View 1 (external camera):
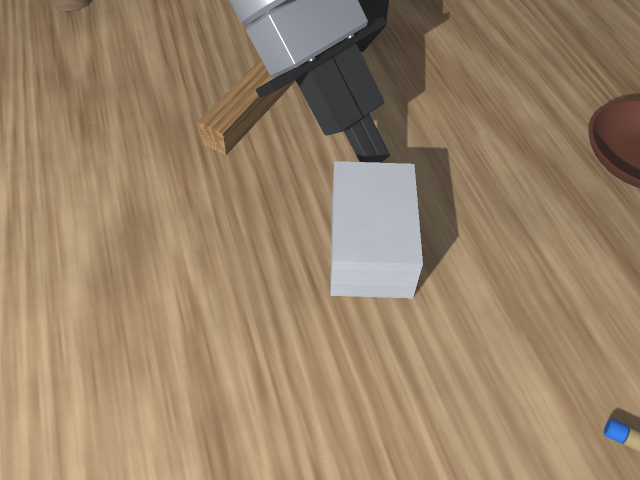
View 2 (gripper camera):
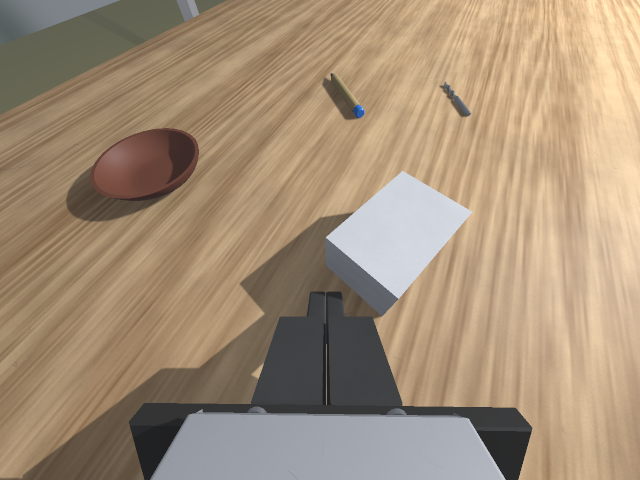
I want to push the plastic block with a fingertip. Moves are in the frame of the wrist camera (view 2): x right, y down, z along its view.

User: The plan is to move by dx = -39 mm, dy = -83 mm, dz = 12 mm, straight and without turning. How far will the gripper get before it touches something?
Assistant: All the way
